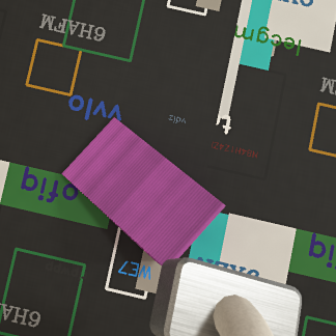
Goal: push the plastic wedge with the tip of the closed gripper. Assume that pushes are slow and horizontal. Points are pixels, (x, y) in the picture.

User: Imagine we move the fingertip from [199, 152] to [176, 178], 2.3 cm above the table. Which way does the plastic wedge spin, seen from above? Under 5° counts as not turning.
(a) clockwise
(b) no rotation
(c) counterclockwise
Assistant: b
